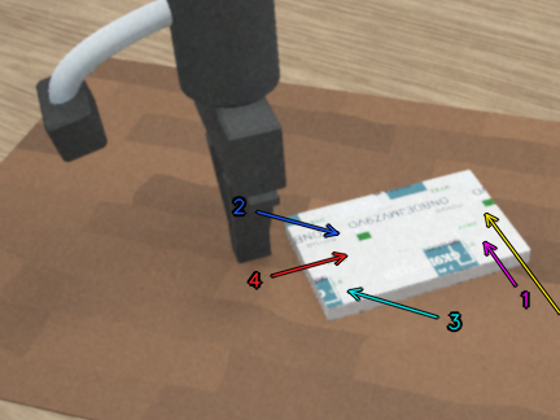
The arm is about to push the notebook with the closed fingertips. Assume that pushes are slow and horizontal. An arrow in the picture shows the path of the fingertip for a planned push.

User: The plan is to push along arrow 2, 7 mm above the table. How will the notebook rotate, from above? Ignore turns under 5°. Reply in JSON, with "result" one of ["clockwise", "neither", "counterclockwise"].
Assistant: {"result": "counterclockwise"}
